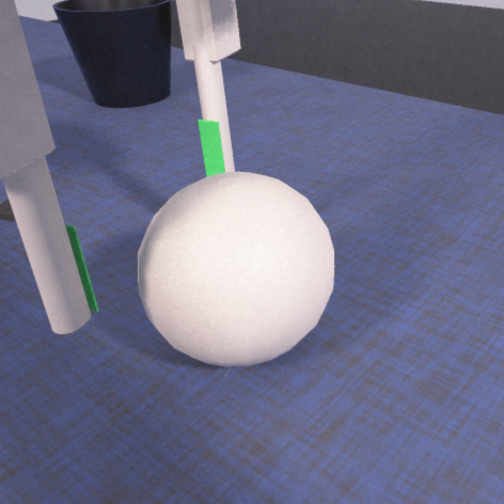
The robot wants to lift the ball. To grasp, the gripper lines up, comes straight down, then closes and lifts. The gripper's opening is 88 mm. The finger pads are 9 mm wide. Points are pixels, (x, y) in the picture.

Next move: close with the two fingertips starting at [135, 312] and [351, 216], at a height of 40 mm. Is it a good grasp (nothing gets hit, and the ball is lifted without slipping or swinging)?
Yes
